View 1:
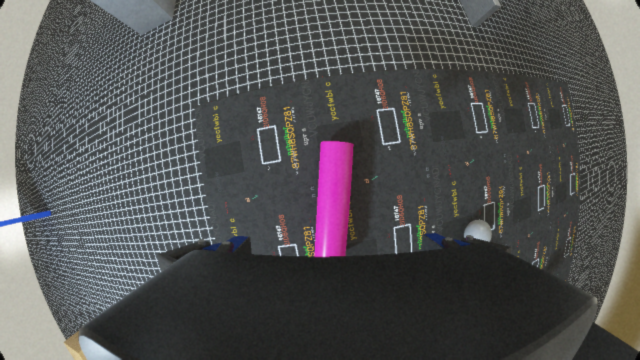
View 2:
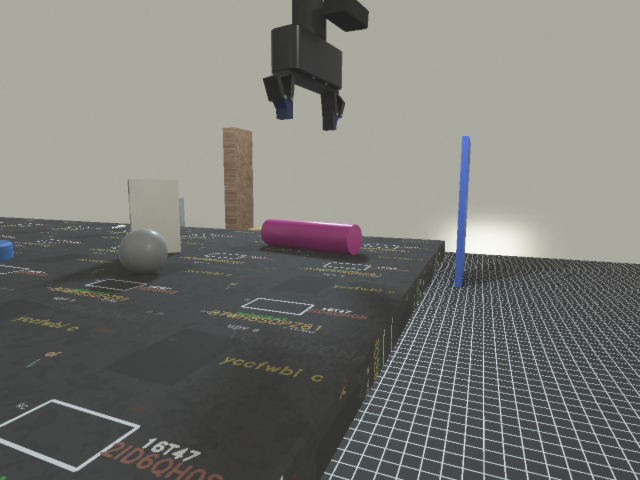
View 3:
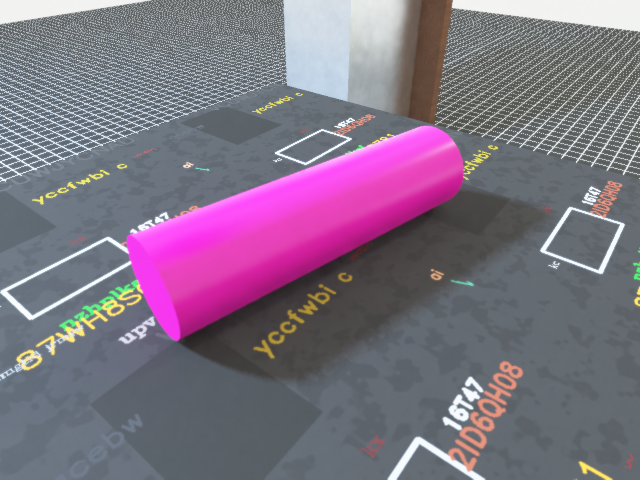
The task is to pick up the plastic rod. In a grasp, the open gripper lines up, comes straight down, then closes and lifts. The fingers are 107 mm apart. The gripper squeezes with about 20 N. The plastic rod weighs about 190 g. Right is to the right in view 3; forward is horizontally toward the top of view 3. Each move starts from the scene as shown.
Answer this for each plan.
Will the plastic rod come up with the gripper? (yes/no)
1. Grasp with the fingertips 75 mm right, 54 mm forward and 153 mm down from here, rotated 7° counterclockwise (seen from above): no
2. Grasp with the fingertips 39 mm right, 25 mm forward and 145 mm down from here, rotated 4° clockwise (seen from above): no
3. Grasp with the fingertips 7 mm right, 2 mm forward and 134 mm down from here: no
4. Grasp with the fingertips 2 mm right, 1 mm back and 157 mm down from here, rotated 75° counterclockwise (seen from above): no
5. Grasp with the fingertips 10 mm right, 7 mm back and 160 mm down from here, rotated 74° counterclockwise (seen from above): no
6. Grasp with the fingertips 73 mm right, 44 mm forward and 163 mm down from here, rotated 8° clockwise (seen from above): yes
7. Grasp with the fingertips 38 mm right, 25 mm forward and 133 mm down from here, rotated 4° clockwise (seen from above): no
